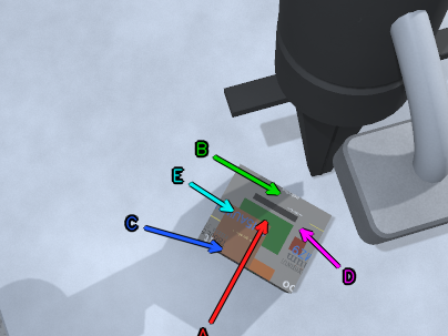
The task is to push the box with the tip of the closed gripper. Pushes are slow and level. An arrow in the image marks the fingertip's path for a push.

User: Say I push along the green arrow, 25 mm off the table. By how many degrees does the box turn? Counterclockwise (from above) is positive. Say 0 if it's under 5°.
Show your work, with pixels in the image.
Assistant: The push goes from (215, 157) to (277, 192).
In the image, it goes mostly right.
The center of mass is at (262, 228).
The push's line passes above the center of mass.
Pushing right, above the center of mass, turns it clockwise.
Answer: -33
